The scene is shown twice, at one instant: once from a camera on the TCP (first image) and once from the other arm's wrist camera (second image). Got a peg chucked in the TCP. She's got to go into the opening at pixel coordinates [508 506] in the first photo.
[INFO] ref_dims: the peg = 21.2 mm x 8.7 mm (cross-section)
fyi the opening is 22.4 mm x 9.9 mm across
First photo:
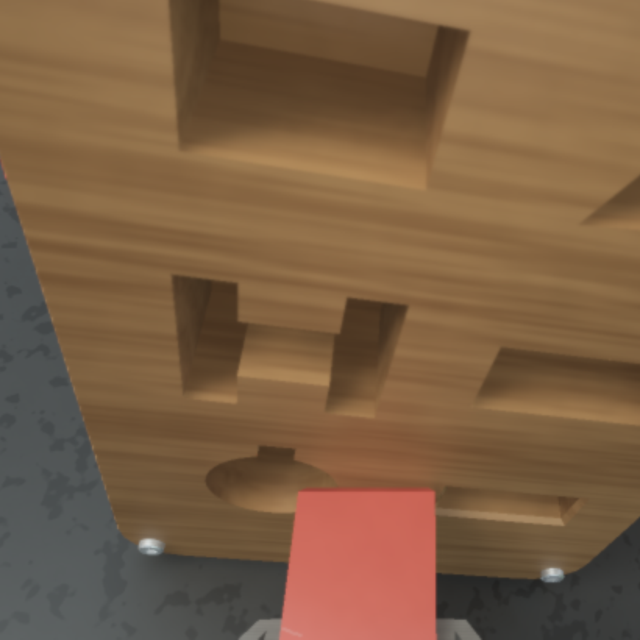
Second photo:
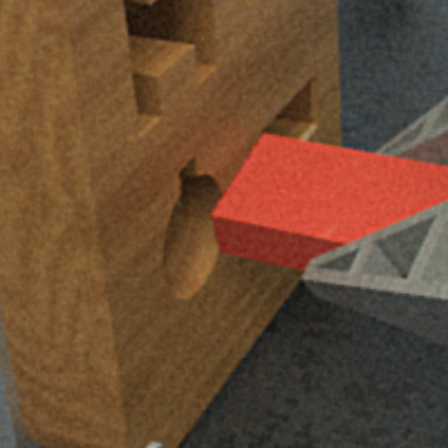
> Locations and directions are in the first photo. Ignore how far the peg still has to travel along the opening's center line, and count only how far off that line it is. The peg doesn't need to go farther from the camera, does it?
Yes, it does.

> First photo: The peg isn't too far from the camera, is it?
No, it isn't.

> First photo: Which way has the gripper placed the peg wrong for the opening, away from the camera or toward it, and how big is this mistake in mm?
Toward the camera, 5.2 mm.

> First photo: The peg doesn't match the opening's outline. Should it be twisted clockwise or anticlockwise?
clockwise

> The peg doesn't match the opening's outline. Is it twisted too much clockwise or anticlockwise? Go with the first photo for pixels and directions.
anticlockwise

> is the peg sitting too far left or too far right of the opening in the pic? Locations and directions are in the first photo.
too far left
